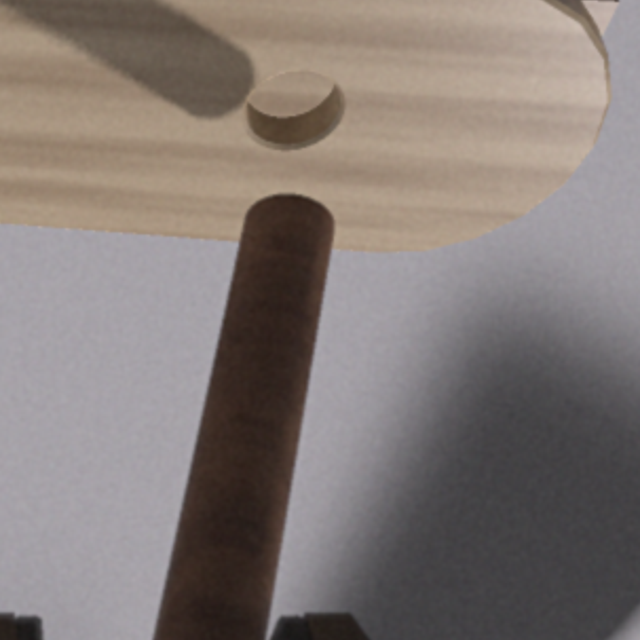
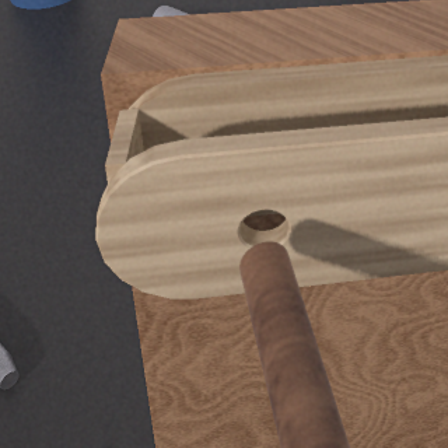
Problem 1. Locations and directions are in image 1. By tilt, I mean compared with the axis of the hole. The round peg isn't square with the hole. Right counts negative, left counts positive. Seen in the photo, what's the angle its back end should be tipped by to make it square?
-12°
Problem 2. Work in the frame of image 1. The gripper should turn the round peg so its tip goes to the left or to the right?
So the tip goes to the left.
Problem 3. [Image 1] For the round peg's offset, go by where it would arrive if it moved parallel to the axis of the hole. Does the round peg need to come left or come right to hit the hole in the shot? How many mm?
Right, 1 mm
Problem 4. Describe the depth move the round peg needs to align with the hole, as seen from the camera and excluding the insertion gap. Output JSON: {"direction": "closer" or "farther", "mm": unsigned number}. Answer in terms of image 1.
{"direction": "closer", "mm": 3}
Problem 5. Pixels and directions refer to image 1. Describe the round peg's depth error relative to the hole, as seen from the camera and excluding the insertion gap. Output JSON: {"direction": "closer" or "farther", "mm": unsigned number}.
{"direction": "farther", "mm": 3}
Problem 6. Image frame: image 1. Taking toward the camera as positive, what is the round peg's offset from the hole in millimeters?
-3 mm
